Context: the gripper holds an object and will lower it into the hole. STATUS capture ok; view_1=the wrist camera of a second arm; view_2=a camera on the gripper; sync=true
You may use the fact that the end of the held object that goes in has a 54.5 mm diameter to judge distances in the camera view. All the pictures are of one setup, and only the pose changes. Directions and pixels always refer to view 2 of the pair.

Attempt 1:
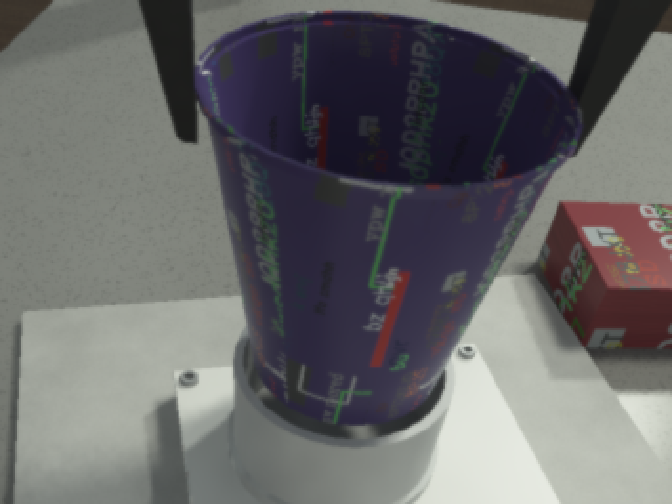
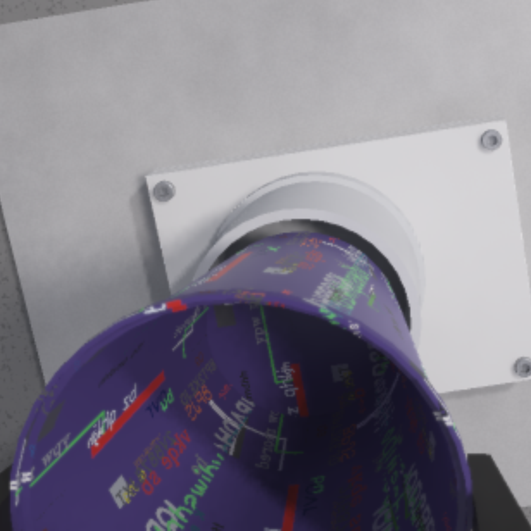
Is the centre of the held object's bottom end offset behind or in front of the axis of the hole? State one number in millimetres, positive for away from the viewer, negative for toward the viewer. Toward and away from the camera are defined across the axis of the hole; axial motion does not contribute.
0.0

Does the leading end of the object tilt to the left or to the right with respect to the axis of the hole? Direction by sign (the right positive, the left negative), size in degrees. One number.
0

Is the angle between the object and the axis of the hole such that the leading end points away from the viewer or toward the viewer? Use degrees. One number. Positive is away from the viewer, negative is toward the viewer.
0

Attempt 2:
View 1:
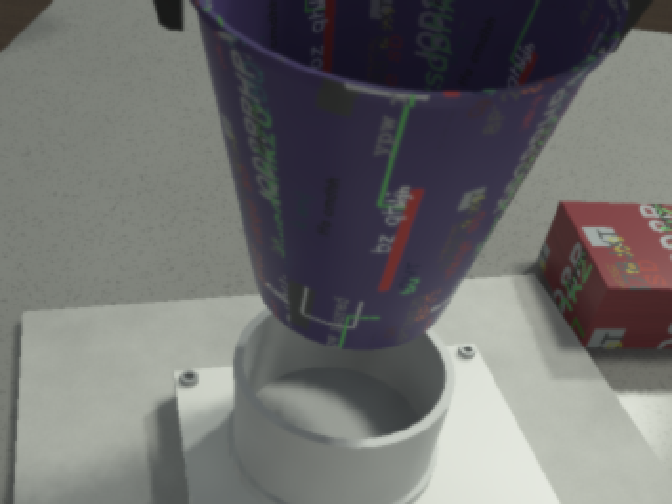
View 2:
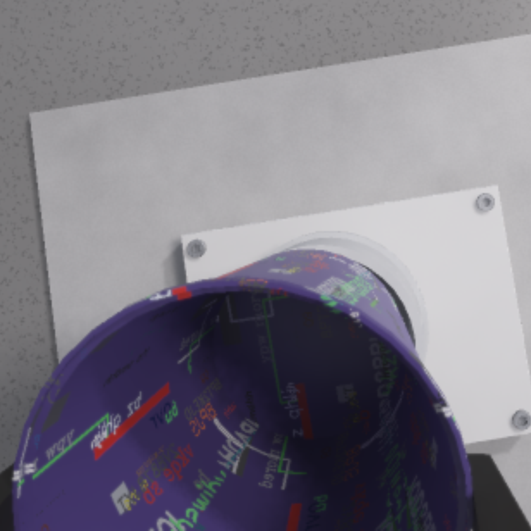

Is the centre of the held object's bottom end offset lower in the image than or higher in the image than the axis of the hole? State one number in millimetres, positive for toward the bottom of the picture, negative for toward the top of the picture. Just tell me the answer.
-7.7

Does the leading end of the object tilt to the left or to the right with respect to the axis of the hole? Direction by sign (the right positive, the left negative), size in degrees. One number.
1

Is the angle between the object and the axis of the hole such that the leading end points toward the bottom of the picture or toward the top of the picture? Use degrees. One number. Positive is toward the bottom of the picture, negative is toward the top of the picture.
-9
